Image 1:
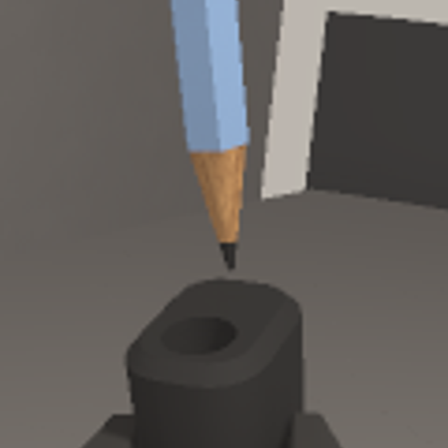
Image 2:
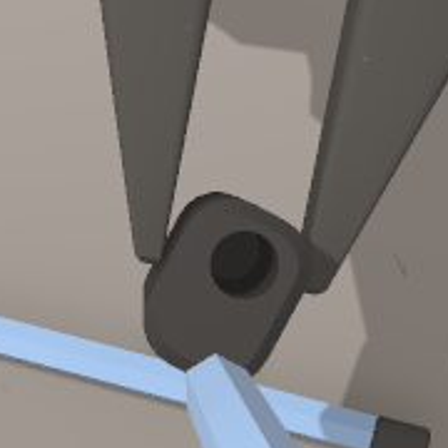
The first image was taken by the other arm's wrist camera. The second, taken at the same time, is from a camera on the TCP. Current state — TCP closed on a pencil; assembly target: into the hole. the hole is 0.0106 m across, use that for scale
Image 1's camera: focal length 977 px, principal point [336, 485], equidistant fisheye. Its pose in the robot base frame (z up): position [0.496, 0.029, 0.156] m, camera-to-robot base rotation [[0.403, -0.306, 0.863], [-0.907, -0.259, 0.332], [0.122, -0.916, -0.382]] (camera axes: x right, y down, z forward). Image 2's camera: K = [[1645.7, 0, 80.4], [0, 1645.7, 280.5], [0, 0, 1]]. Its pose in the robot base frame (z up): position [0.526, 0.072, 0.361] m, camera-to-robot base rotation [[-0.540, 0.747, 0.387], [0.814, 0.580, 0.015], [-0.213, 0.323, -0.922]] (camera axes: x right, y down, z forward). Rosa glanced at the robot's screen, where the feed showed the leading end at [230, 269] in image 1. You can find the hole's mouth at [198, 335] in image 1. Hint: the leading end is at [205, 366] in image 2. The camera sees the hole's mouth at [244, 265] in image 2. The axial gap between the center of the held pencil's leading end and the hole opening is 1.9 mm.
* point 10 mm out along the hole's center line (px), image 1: [192, 270]
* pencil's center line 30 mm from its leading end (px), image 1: [210, 77]
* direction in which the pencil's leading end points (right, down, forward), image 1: [0.05, 0.78, 0.62]
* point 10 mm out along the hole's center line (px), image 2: [248, 269]
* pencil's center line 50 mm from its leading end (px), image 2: [236, 426]
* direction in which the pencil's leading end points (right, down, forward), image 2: [0.00, -0.10, 1.00]
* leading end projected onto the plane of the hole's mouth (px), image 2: [204, 364]
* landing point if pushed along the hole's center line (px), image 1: [231, 281]
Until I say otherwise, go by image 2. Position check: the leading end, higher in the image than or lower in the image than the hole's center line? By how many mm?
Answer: lower, 15.4 mm
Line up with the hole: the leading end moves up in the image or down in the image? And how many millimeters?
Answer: up, 15.4 mm
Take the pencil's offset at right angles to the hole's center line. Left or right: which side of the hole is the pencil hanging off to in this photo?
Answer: left
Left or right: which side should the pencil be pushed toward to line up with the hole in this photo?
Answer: right
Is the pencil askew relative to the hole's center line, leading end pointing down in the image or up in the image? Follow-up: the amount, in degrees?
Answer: up, 1.2°
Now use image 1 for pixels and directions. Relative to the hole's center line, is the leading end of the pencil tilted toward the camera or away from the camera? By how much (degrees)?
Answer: toward, 1.2°
